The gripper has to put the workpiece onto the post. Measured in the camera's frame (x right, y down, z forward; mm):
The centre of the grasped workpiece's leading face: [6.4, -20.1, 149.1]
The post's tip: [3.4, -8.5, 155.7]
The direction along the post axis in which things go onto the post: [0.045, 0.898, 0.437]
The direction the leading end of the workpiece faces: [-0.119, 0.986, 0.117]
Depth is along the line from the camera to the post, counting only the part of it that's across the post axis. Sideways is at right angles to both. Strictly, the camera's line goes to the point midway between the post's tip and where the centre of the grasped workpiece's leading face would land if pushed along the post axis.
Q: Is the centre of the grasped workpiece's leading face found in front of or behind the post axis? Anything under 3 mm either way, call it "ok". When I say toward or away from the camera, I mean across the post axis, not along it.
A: ok

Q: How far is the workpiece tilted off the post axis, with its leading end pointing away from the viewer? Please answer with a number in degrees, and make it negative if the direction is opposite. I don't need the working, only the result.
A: -19

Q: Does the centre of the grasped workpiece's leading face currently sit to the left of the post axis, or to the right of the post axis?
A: Right

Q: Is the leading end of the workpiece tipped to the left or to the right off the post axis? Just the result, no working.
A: Left
